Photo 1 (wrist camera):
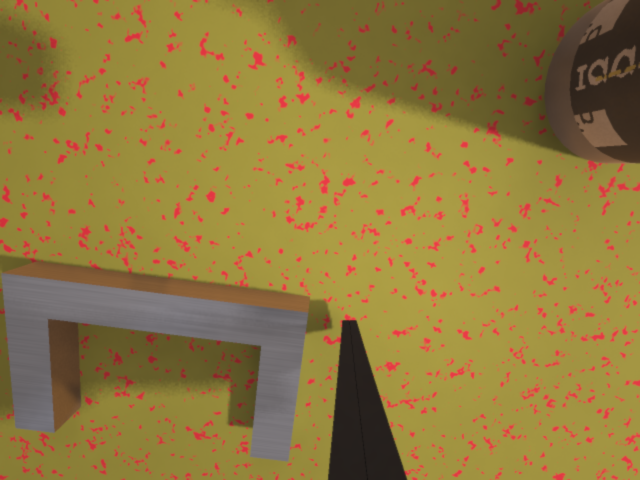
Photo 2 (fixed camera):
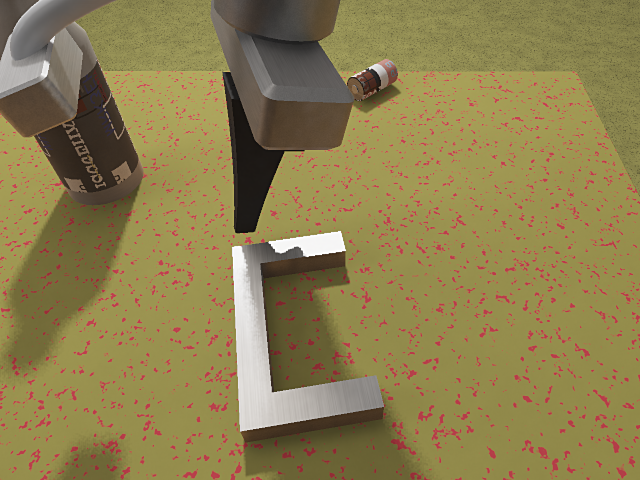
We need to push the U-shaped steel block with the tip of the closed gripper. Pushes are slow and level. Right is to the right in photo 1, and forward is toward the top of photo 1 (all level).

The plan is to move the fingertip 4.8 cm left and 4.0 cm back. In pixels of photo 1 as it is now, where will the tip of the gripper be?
(249, 402)

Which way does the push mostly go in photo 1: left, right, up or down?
left

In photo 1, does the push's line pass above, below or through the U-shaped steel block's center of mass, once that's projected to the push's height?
Below it

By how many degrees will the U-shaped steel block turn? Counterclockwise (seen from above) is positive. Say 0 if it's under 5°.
-16
